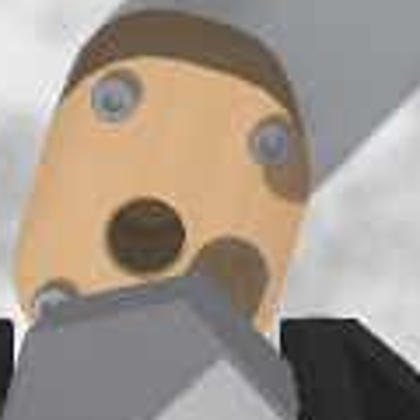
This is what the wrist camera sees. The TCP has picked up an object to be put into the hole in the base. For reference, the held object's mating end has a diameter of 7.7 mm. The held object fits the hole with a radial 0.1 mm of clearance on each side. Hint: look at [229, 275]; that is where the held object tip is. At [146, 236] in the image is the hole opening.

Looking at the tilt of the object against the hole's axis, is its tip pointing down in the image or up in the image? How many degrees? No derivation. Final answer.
down, 6°
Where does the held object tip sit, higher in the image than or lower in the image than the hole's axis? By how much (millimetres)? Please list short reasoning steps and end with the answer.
Tip at [229, 275], hole at [146, 236]
Gap along the axis ≈ 11.7 mm
Pushed straight in, it lands at [227, 244]
Its miss has a component of 7.5 px down in the image
Scale that way ≈ 9.54 px/mm
Offset = 7.5 / 9.54 = 0.8 mm
Final answer: lower, 0.8 mm
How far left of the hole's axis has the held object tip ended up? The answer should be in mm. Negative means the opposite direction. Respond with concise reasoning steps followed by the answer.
Tip at [229, 275], hole at [146, 236]
Gap along the axis ≈ 11.7 mm
Pushed straight in, it lands at [227, 244]
Its miss has a component of 81.2 px right
Scale that way ≈ 9.83 px/mm
Offset = 81.2 / 9.83 = 8.3 mm
Final answer: -8.3
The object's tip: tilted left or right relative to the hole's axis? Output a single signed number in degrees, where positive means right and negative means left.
+6
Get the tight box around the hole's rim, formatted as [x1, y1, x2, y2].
[108, 199, 185, 274]
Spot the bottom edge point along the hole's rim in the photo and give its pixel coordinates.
[146, 274]
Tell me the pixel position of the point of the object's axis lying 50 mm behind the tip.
[168, 392]
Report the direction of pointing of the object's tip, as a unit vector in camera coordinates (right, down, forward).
[0.13, -0.09, 0.99]
